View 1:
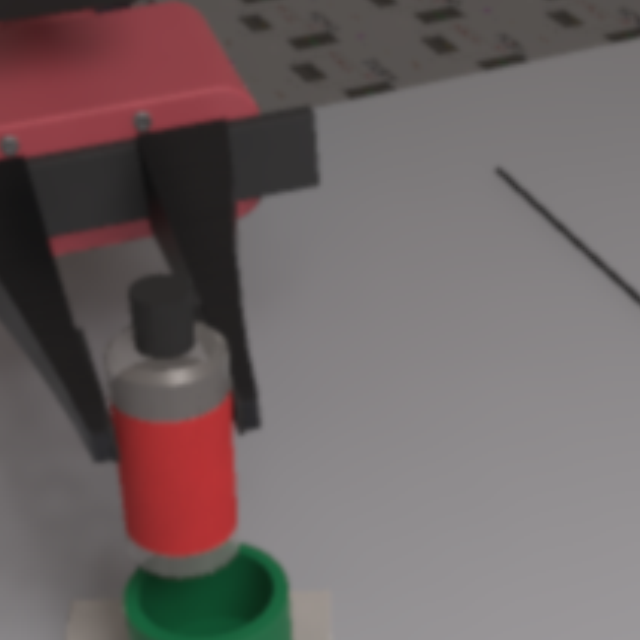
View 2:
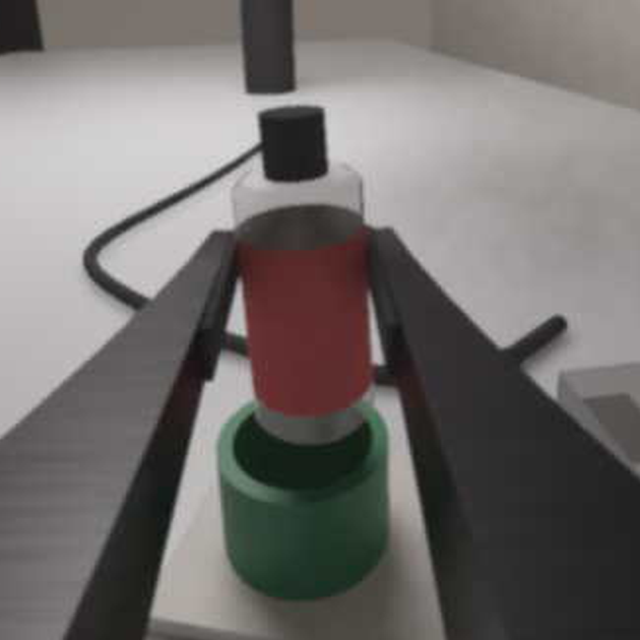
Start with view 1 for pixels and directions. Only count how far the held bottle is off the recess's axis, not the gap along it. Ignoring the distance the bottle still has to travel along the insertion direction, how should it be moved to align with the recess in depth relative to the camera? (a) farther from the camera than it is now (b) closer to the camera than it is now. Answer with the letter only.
b

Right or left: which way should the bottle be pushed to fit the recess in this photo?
It should be pushed to the right.

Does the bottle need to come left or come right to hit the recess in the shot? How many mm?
Right, 3.6 mm

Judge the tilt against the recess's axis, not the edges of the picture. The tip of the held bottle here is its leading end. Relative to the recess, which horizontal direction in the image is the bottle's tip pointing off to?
Left

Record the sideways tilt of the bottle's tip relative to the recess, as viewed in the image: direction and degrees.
Left, 2°

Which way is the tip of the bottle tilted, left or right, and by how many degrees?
Left, 2 degrees
